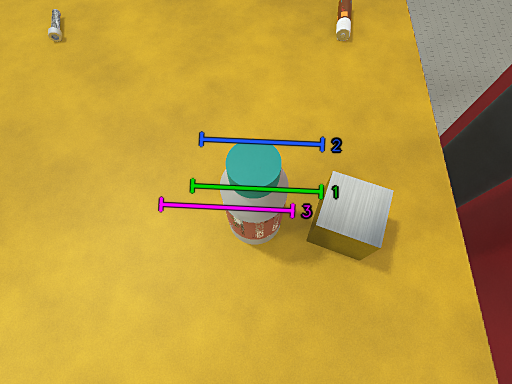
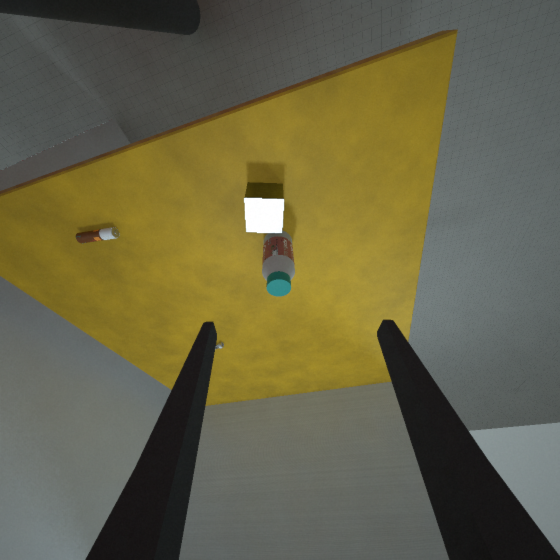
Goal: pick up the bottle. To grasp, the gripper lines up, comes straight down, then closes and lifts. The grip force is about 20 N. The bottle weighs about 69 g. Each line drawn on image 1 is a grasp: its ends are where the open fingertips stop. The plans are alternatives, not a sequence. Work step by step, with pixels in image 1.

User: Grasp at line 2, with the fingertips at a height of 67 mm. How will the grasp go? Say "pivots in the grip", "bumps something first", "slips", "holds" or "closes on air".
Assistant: Open fingertips: (201, 139) and (322, 144)
Way in: clear.
Between the pads: nothing. They close 4 mm to the side of it.
Answer: closes on air

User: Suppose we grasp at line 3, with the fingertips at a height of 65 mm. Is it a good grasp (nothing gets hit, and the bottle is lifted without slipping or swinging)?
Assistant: Open fingertips: (161, 204) and (292, 210)
Way in: clear.
The fingers overlap it by 24 mm from their tips.
They meet a corner or a slope.
That's too steep for friction to hold.
Answer: No
